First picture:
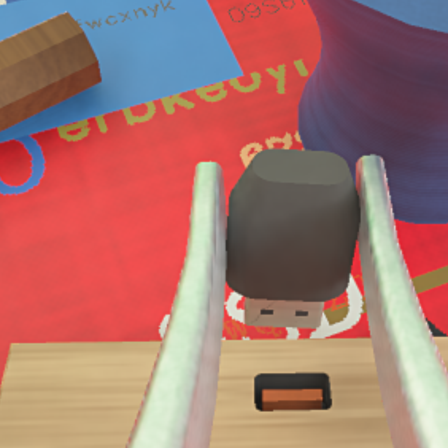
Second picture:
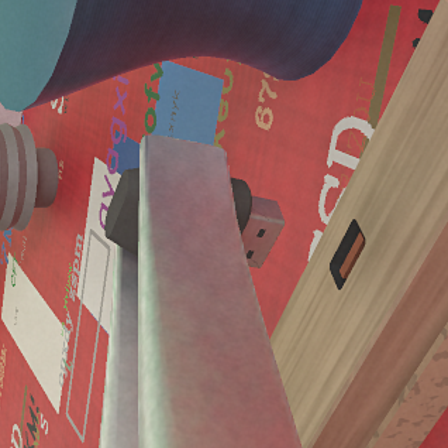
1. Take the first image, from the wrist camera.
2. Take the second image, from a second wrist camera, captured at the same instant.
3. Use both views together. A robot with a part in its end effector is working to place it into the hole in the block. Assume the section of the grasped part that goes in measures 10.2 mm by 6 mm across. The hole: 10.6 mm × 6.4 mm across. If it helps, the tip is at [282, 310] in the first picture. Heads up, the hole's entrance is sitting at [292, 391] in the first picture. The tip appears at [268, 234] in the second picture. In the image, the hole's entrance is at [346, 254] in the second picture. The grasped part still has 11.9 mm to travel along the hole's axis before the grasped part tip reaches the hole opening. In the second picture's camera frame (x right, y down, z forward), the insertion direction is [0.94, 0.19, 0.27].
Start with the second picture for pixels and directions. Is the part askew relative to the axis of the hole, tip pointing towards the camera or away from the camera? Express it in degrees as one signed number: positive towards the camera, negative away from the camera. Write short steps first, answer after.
If it were straight, the part would be seen about 67° from end-on
It's seen about 64° from end-on
Its rear end leans 67 - 64 = 3° towards the camera, so its tip points away from the camera
So: -3
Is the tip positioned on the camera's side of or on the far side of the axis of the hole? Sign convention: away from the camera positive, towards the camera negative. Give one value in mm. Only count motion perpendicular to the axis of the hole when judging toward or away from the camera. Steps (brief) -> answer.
The second picture: tip at [268, 234], hole at [346, 254]
The first picture: tip at [282, 310], hole at [292, 391]
Let g be the gap along the axis, d the offset away from the second picture's camera, and s the offset downward in the second picture
s ≈ -1.0 mm
In the second picture it looks 12.5 mm out along the axis: 0.88 g + 0.48 d = 12.5
In the first picture it looks -2.1 mm across the axis (right is positive): -0.66 d - 0.75 s = -2.1
Solving: g = 11.8 mm, d = 4.3 mm
So: +4.3
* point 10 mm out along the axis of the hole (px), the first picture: [295, 343]
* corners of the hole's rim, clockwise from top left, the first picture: [254, 373], [329, 372], [332, 409], [254, 411]
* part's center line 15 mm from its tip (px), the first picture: [292, 231]
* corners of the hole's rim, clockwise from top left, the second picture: [354, 216], [367, 241], [339, 292], [328, 266]
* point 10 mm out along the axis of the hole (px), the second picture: [289, 244]
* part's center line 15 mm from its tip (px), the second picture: [182, 217]
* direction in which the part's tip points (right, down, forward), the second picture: [0.92, 0.21, 0.32]
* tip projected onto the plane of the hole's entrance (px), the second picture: [335, 246]
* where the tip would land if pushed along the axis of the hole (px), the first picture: [279, 368]
